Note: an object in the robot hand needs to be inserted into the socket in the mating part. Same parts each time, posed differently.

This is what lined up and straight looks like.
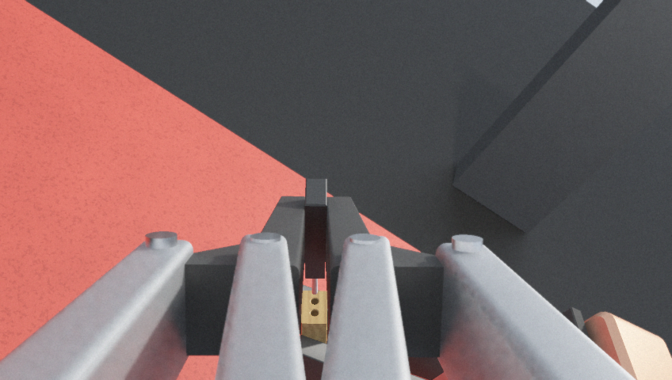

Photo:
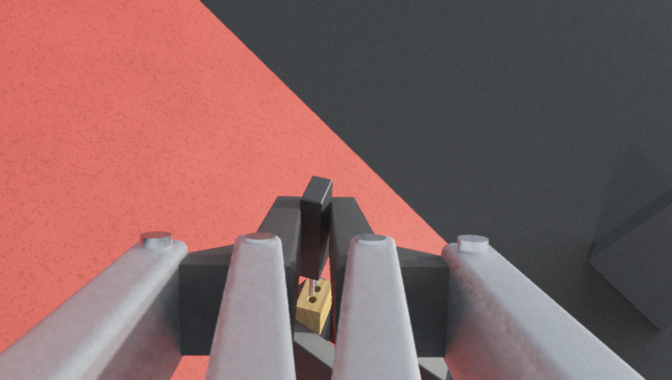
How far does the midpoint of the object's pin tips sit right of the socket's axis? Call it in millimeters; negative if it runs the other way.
-0.2
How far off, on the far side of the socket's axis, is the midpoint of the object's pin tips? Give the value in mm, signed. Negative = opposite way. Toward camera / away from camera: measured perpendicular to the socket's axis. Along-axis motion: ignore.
0.0
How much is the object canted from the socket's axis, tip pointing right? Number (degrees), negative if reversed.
0
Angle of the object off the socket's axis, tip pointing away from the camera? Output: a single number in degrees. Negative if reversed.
0
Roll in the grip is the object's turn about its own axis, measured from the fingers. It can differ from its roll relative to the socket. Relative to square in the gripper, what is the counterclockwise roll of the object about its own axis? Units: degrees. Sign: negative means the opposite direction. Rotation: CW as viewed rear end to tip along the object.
-17
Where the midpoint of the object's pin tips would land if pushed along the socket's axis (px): (313, 293)

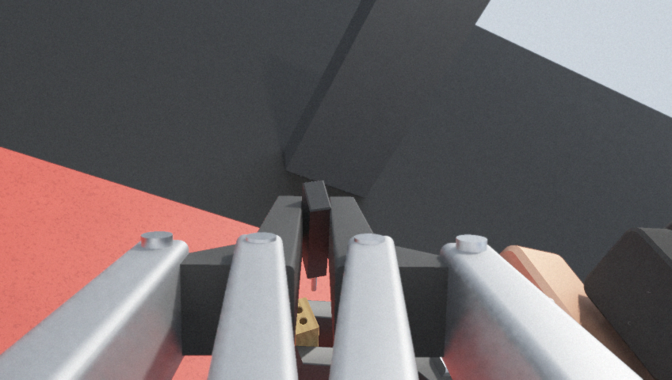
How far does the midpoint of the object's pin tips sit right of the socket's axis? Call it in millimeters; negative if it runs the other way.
2.8
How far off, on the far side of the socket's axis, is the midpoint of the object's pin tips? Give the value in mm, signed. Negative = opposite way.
0.9
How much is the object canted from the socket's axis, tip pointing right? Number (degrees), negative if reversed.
-1
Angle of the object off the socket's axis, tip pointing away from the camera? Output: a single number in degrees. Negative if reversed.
3
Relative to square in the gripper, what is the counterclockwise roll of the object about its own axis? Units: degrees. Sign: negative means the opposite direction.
12
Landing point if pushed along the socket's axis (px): (311, 312)

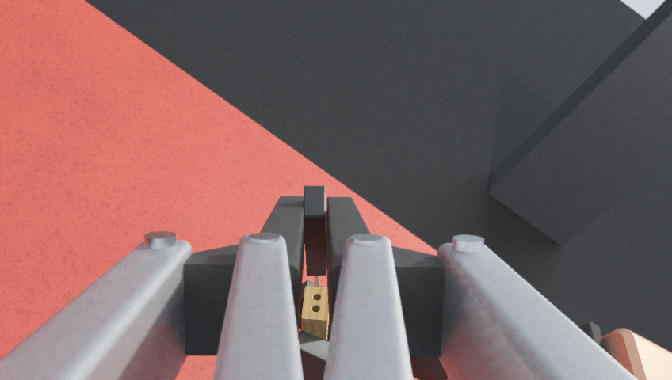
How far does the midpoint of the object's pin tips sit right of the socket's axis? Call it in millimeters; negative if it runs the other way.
0.1
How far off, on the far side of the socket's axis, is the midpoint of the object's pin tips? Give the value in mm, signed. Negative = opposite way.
3.0
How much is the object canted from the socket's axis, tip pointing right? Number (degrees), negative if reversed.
1
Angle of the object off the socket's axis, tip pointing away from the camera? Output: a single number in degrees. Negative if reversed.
9
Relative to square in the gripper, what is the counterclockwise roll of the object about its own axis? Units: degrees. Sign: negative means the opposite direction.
0
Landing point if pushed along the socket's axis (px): (316, 292)

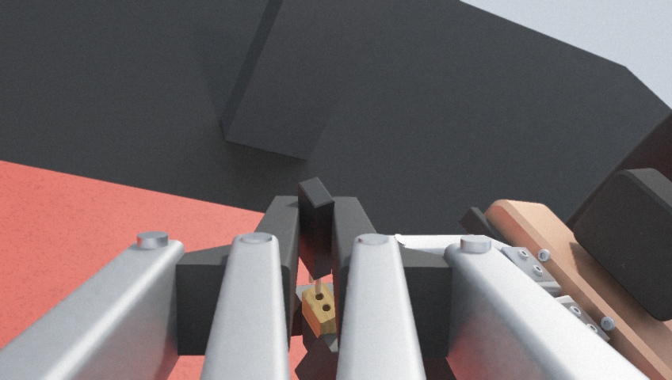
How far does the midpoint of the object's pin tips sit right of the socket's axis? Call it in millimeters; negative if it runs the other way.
-2.0
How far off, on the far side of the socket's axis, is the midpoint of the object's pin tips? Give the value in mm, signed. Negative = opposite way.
3.8
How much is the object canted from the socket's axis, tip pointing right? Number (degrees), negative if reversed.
0
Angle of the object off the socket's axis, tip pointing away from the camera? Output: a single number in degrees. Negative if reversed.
-3
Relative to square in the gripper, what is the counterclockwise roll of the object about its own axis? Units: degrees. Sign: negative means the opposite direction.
27
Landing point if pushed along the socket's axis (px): (314, 288)

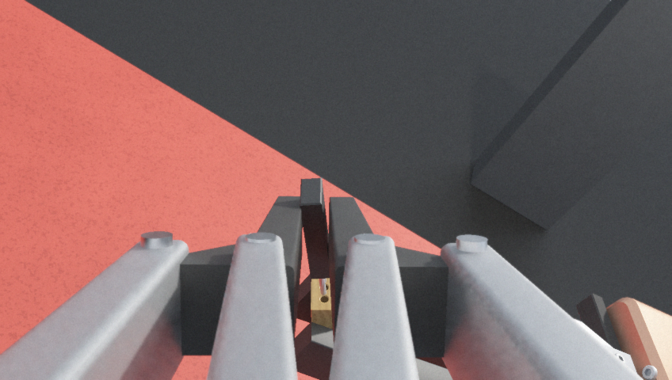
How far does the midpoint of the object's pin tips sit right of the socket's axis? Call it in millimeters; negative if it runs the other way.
-0.1
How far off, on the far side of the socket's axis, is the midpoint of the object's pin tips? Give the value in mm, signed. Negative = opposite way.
-0.1
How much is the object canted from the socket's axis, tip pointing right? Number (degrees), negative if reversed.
3
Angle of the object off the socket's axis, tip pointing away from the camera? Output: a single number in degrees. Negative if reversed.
-1
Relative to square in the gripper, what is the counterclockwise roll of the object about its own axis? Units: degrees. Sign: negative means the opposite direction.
0
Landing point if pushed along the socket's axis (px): (323, 293)

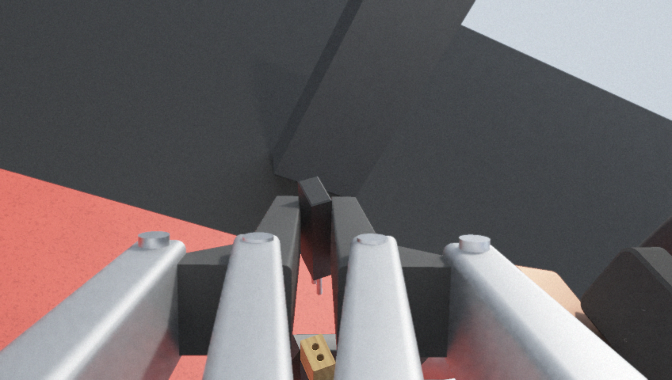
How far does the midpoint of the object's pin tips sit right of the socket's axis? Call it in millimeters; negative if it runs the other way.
-0.5
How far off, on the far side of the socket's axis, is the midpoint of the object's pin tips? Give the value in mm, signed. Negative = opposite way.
2.2
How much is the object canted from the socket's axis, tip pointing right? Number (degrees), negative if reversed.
1
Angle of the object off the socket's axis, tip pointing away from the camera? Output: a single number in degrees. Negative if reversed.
-1
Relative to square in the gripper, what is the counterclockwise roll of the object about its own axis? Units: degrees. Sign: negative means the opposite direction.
22
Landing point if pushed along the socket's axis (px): (315, 344)

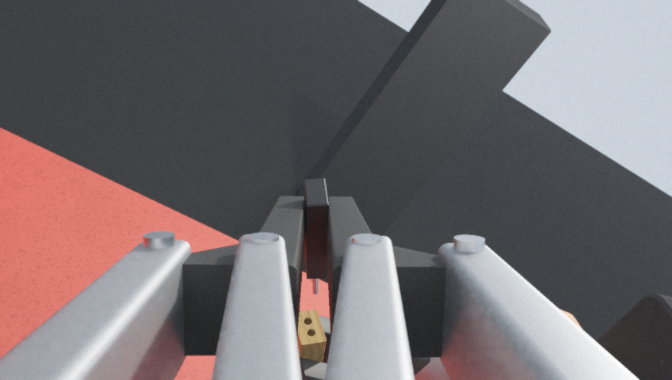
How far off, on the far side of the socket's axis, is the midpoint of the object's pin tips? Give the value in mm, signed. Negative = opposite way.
3.7
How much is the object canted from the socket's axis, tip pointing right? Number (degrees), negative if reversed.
5
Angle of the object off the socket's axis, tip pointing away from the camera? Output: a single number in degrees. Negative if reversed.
4
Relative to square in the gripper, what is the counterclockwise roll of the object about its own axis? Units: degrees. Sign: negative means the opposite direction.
6
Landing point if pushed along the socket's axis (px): (310, 314)
